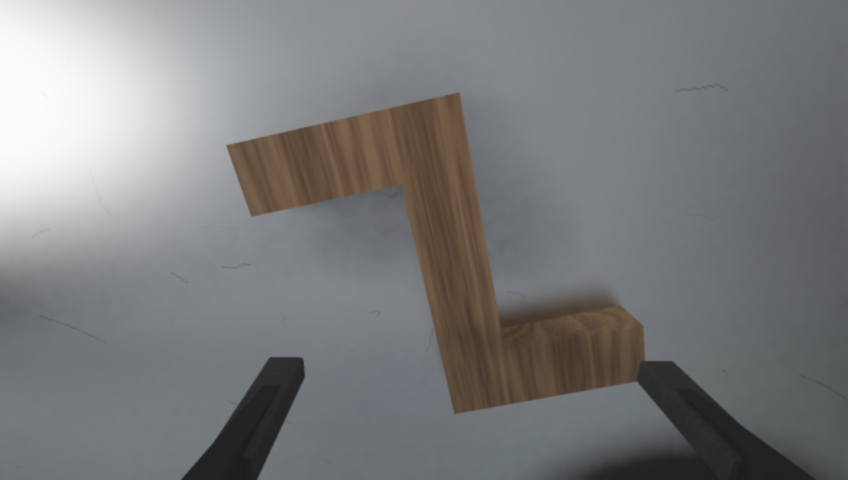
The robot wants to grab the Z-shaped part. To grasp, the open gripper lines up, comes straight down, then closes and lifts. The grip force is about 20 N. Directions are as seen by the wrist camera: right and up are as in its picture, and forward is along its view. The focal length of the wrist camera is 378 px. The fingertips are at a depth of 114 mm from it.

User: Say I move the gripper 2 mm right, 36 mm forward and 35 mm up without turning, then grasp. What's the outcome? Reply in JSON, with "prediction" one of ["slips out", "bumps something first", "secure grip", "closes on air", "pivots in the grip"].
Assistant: {"prediction": "secure grip"}

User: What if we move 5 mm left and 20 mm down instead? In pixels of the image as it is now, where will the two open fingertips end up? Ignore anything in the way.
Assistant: (288, 433) and (620, 436)
